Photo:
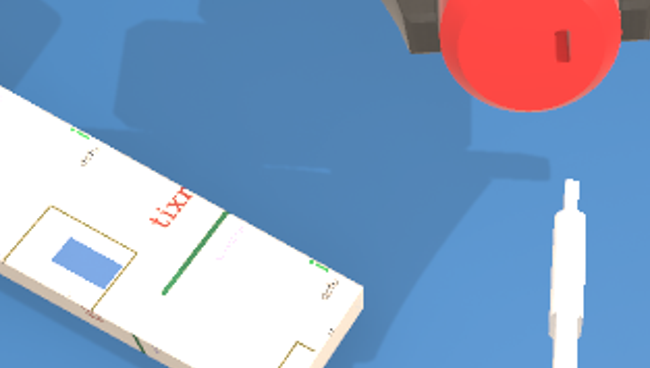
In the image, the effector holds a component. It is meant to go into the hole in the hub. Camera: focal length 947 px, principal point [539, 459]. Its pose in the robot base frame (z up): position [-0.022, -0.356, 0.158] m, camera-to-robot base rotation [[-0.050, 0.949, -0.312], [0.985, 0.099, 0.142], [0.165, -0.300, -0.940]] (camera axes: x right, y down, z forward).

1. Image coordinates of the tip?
[570, 191]

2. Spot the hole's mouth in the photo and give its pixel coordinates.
[562, 46]

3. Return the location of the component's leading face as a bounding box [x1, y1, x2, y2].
[563, 179, 578, 203]

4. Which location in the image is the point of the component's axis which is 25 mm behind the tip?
[564, 355]

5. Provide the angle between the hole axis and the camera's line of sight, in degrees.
38°

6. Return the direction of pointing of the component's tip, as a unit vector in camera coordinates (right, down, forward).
[0.04, -0.92, 0.39]

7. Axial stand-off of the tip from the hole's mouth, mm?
20.3 mm

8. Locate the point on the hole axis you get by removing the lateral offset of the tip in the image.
[572, 152]

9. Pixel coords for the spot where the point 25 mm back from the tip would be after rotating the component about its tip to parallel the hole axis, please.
[584, 343]

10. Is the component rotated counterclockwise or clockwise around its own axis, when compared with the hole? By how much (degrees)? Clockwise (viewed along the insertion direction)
clockwise, 4°

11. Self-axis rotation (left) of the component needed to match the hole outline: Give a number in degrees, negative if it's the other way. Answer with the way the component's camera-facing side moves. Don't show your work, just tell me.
4

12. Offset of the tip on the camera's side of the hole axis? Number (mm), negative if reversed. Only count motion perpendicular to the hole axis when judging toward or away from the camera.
-6.8

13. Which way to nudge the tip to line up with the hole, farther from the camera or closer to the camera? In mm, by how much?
closer, 6.8 mm

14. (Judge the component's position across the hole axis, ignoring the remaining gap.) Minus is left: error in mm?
-0.7 mm

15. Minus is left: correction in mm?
0.7 mm

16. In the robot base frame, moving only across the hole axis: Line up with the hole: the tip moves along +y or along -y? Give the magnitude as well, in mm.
-y, 1.2 mm

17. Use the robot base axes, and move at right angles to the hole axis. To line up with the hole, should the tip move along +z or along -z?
+z

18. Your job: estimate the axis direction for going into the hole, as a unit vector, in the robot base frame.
[-0.98, -0.07, -0.20]

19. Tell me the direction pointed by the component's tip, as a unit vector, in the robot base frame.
[-1.00, 0.01, -0.08]
